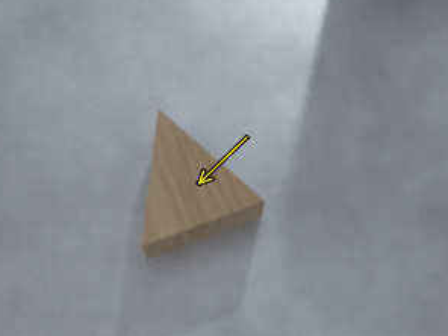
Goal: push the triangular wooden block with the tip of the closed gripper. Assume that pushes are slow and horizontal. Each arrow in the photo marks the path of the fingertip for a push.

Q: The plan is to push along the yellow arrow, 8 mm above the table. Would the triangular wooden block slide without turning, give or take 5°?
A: Yes
